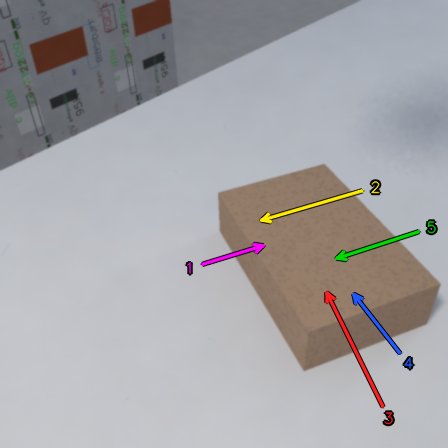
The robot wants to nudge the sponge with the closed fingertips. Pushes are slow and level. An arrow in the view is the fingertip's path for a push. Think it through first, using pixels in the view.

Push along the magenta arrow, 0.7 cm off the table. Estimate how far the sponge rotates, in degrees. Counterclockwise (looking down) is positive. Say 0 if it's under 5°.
Center of mass: [315, 254]
Path: [202, 264] to [262, 245]
Looking along the push, its line passes 2.4 cm left of the center of mass.
Pushing on the left turns it clockwise.
Answer: -16
